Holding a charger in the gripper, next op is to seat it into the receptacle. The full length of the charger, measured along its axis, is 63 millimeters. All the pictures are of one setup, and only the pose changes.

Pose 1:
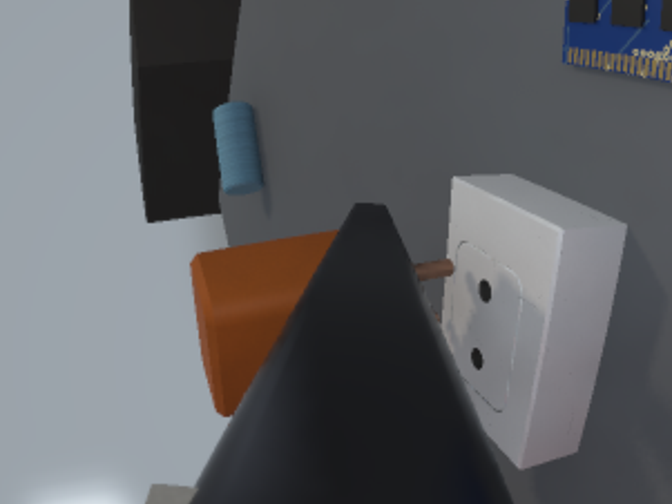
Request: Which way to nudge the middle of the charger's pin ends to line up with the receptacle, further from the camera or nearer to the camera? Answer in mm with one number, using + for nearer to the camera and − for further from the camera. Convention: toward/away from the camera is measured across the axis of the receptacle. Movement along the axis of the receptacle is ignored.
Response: 11

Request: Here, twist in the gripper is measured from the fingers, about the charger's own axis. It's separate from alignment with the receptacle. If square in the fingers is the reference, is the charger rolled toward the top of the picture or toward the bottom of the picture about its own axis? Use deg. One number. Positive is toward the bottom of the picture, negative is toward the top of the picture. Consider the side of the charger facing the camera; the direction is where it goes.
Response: 10

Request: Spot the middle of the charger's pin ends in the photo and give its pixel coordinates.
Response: (443, 293)

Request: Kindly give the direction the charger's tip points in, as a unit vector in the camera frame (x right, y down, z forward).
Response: [0.94, -0.20, 0.28]

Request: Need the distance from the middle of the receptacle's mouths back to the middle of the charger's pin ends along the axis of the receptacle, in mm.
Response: 3 mm

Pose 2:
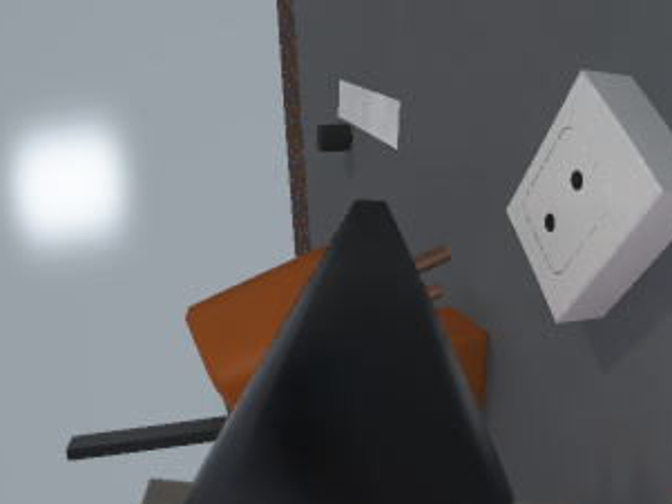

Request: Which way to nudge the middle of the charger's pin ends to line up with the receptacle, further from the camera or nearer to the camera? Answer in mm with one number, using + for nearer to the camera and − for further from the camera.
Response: -3

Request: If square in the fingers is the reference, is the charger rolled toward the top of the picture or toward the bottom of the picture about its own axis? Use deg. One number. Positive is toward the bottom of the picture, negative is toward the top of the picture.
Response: 23

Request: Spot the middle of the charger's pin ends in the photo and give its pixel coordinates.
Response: (443, 271)

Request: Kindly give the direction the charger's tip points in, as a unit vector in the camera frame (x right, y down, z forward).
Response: [0.90, -0.42, 0.13]

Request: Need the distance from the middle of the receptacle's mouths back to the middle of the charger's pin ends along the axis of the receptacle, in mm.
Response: 41 mm

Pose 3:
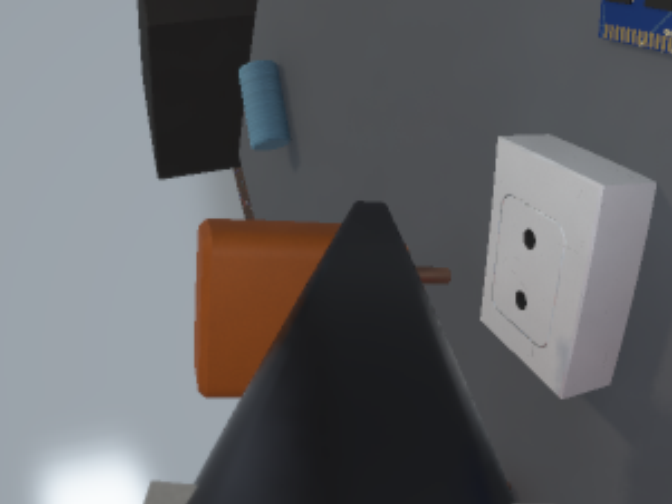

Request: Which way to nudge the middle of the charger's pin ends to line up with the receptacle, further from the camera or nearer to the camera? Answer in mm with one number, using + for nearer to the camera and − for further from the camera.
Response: 2

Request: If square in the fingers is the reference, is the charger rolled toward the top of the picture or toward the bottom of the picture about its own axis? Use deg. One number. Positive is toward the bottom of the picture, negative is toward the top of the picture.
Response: -15

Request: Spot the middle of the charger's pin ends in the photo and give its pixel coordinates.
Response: (442, 310)

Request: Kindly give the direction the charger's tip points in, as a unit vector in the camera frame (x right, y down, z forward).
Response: [0.96, -0.01, 0.30]

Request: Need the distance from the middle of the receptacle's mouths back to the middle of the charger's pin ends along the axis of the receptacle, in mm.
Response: 26 mm

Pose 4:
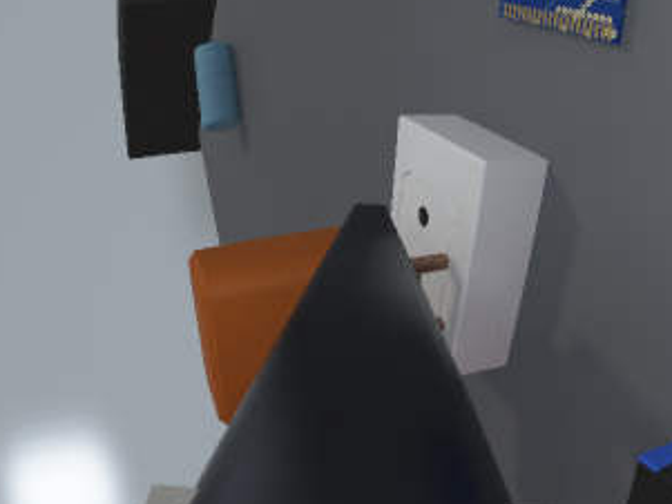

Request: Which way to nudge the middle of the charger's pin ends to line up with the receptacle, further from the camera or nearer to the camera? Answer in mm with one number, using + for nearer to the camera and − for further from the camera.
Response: -11

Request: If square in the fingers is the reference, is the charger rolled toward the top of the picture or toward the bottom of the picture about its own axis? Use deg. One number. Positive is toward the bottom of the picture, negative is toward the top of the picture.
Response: -7

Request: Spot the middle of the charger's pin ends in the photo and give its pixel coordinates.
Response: (443, 293)

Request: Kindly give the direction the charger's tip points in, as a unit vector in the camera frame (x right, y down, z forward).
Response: [0.94, -0.20, 0.28]

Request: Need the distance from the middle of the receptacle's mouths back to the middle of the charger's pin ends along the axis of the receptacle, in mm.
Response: 1 mm

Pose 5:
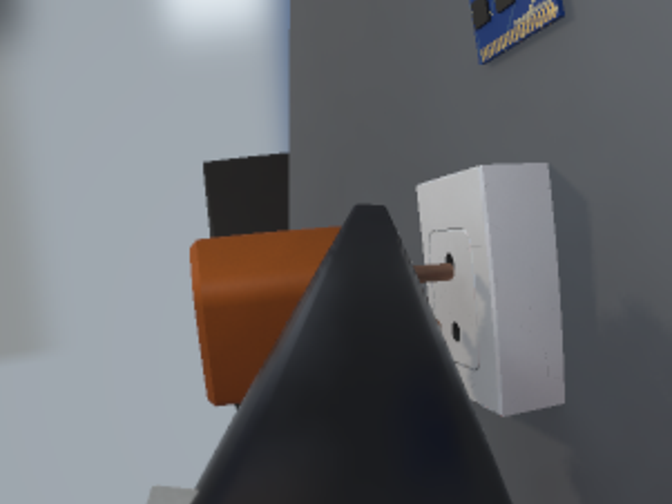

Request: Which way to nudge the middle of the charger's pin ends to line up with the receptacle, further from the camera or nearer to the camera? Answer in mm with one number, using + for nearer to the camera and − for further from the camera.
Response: -7

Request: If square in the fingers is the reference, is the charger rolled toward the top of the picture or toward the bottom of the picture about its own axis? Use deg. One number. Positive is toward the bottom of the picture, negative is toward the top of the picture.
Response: 6

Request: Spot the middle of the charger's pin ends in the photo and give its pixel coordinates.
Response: (445, 300)

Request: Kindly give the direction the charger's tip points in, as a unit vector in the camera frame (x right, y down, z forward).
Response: [0.97, -0.12, 0.21]

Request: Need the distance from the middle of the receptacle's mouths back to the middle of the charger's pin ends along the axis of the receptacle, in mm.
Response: 5 mm

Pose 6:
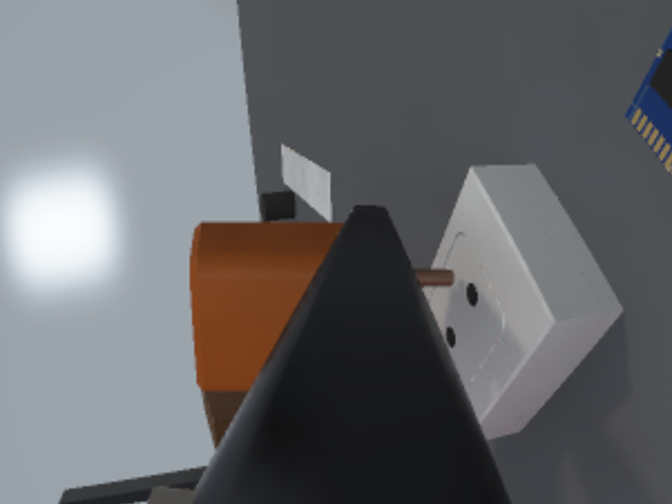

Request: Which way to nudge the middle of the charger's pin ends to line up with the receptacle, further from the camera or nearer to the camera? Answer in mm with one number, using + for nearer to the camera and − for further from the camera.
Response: 3

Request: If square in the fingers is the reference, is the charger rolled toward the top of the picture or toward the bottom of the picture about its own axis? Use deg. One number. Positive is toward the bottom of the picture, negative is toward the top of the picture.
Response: 0

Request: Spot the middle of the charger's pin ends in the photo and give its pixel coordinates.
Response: (444, 308)

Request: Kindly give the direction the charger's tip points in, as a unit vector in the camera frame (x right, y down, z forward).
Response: [0.99, -0.01, 0.16]

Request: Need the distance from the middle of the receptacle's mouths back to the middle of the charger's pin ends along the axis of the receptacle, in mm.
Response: 3 mm

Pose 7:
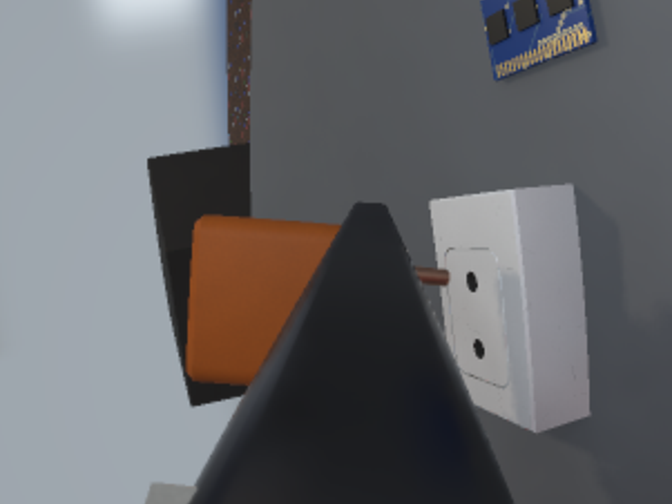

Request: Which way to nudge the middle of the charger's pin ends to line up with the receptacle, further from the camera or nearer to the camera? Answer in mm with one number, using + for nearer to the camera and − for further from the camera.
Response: -8

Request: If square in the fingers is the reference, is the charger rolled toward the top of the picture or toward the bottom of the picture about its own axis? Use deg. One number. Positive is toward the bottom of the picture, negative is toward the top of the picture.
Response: -29

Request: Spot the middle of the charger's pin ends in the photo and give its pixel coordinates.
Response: (444, 315)

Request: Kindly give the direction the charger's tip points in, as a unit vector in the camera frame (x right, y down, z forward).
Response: [0.99, 0.07, 0.10]

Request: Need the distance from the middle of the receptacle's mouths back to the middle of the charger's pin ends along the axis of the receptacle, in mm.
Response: 13 mm

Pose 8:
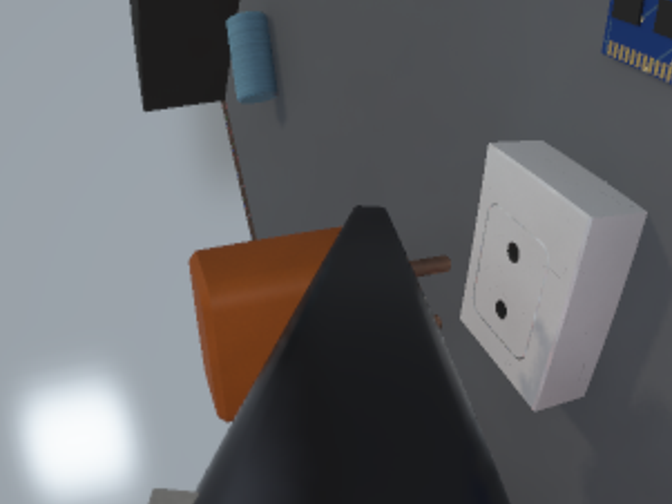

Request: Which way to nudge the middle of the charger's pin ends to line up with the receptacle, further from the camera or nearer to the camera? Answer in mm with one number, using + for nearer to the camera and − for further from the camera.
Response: 0

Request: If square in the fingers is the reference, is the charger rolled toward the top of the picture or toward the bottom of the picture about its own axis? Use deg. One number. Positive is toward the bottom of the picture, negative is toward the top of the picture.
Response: 0

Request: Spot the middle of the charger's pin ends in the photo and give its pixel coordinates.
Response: (443, 293)

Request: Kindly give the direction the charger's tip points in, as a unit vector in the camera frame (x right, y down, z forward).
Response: [0.94, -0.20, 0.28]

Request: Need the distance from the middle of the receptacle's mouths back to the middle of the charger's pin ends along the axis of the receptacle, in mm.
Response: 20 mm
